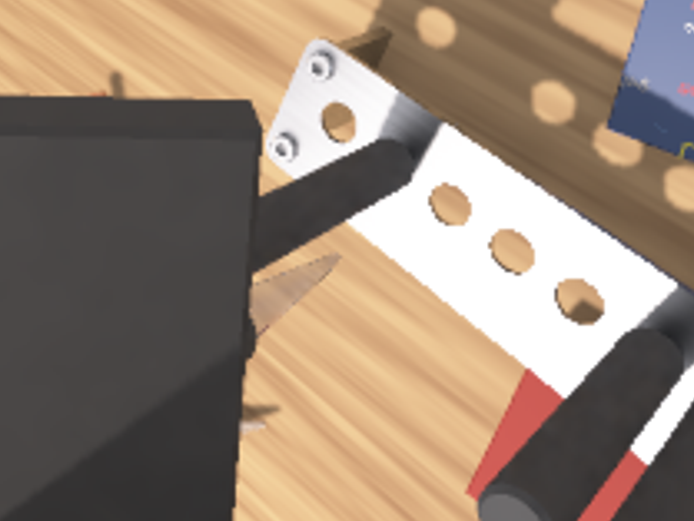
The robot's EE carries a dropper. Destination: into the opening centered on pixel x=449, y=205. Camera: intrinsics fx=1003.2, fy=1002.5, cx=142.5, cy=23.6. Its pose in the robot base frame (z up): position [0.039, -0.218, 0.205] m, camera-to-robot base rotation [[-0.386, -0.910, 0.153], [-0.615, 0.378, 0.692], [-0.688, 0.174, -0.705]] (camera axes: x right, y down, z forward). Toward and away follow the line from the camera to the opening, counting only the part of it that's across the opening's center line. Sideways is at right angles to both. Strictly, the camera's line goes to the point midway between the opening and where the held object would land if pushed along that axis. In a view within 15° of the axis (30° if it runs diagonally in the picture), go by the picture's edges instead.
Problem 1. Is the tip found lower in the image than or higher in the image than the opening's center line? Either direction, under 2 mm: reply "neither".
higher
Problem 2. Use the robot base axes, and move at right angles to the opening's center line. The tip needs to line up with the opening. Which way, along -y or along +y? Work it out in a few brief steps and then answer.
Move down in the image ≈ 2.7 mm, along [-0.98, -0.21, 0.00]
Move farther from the camera ≈ 4.2 mm, along [-0.21, 0.98, 0.00]
y: 2.7 × -0.21 + 4.2 × 0.98 = 3.5 mm
So: +y
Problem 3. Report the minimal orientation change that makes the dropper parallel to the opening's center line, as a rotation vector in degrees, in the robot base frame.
[0, 0, 0]
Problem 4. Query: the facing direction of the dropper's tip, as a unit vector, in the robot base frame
[0.00, 0.00, -1.00]
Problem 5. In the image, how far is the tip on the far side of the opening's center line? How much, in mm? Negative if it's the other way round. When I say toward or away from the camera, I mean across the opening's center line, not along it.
-4.2
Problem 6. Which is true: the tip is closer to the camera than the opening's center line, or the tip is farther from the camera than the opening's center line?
closer
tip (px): (337,257)
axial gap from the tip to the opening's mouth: 42.7 mm
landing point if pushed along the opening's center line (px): (457,184)
